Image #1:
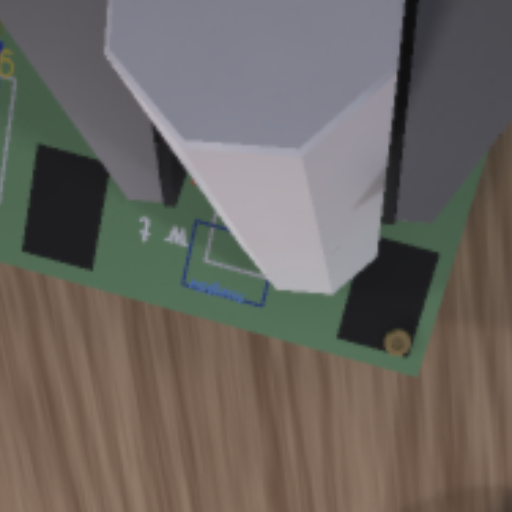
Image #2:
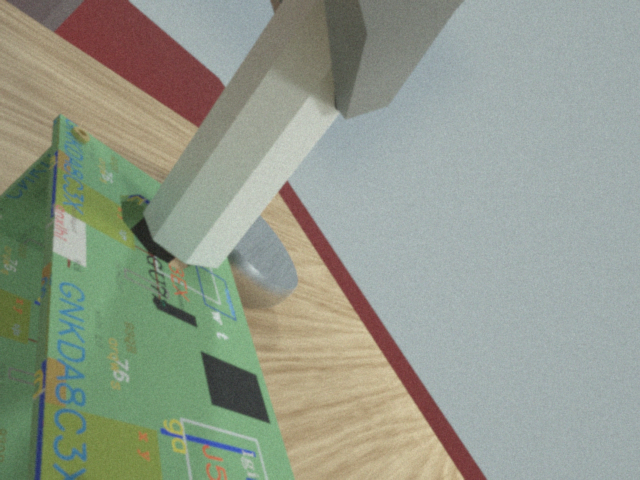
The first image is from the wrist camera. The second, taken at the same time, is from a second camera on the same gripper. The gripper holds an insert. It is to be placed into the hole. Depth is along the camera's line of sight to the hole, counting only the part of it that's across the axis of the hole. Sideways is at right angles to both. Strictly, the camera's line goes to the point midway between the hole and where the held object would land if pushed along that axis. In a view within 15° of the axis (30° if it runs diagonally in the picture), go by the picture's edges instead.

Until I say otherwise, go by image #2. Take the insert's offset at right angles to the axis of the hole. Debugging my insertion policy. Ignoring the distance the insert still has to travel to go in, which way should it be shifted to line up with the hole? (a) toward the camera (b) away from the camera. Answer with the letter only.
a
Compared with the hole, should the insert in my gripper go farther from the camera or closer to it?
It should go closer to the camera.
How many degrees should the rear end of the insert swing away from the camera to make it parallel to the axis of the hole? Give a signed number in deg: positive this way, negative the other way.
10
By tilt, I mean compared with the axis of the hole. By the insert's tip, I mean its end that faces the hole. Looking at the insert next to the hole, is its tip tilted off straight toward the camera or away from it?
Its tip is tilted off away from the camera.
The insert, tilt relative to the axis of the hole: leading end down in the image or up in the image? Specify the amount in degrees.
12° down
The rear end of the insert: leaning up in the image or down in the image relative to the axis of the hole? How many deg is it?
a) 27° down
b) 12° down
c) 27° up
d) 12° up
d
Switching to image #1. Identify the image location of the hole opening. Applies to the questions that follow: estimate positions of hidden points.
[321, 181]
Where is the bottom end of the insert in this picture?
[311, 222]
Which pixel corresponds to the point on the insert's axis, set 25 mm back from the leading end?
[303, 192]
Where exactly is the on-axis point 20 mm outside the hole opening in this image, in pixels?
[311, 187]
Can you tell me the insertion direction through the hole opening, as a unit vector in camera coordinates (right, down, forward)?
[0.12, -0.36, 0.92]
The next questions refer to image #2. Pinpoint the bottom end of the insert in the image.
[187, 235]
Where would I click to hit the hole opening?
[159, 230]
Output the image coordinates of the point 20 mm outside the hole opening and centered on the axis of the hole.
[213, 183]
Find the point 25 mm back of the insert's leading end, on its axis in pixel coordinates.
[235, 167]
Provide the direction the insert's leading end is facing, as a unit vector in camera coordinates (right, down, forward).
[-0.61, 0.69, 0.39]
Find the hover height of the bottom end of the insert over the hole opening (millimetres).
3.3
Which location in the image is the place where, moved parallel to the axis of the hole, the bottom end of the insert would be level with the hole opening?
[178, 242]
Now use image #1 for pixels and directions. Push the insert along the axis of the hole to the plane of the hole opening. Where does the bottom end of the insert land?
[312, 221]
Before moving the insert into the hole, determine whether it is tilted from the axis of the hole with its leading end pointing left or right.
Left
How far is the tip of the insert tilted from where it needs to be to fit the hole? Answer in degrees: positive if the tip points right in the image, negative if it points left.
-2°
